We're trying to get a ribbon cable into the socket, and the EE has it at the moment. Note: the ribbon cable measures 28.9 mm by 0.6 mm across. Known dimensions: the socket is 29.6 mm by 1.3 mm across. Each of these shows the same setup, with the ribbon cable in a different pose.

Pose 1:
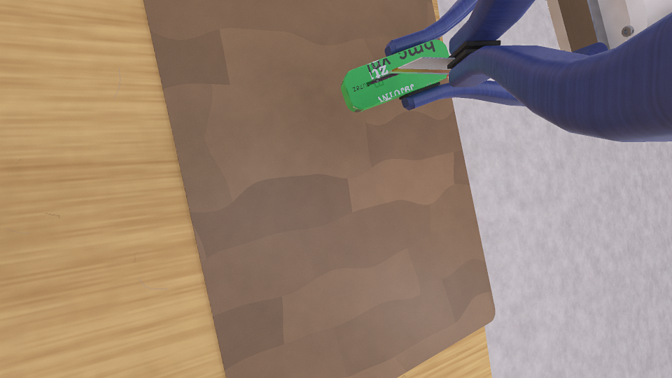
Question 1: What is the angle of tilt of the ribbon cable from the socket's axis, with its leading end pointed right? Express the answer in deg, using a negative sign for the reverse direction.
-7

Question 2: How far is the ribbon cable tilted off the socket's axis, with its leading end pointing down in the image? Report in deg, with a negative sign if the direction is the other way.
-3

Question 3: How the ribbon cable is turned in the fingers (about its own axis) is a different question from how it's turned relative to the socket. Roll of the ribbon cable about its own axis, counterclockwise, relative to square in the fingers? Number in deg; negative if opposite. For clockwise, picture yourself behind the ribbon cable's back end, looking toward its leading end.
1

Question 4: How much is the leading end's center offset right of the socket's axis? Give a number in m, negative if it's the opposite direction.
0.0056

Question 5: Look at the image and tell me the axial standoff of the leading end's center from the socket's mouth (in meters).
0.0173 m

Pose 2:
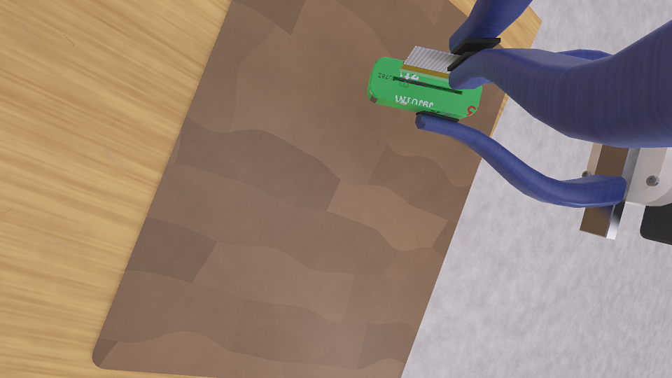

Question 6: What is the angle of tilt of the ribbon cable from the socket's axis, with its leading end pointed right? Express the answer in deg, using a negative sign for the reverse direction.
0

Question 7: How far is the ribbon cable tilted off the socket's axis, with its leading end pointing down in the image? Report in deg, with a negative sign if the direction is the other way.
0

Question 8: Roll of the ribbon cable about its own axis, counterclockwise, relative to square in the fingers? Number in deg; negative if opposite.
-13

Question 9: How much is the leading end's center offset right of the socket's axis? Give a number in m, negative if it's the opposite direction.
0.0000

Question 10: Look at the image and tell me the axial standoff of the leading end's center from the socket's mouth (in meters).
0.0129 m

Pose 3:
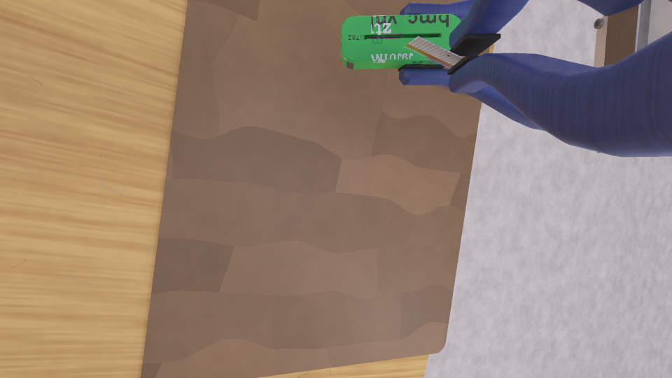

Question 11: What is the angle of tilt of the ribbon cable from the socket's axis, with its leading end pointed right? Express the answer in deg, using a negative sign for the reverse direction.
1

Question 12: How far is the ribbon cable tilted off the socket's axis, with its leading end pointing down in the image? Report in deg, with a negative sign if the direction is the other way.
-8

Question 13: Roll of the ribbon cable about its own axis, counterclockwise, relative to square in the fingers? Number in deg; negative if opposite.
-25

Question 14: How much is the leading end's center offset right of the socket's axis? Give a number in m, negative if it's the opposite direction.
0.0134

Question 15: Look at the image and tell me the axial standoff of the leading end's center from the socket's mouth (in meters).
0.0034 m

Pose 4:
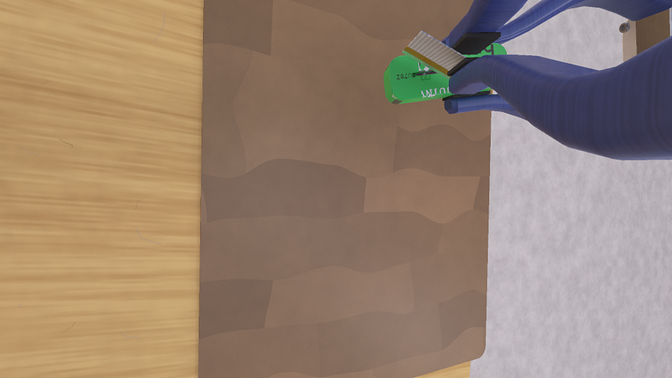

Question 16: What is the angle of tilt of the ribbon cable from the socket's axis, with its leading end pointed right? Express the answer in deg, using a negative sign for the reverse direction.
-1

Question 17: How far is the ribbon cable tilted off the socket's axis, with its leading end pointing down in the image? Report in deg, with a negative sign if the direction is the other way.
-3

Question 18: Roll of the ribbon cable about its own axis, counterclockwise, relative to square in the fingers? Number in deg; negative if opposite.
-29

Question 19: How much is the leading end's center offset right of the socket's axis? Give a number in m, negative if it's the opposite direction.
-0.0070

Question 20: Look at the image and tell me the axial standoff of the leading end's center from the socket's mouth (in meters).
0.0036 m

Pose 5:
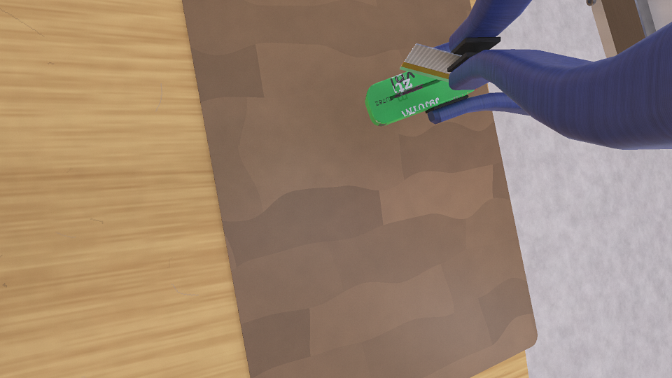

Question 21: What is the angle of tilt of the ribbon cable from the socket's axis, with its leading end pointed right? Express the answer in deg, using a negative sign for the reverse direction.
-2

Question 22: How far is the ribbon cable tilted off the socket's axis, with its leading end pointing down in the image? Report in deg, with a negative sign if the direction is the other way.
1

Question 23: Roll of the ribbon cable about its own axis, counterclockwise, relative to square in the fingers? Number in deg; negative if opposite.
-16

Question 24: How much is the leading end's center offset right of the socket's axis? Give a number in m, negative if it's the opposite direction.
0.0024

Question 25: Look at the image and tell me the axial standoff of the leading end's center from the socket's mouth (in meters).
0.0106 m
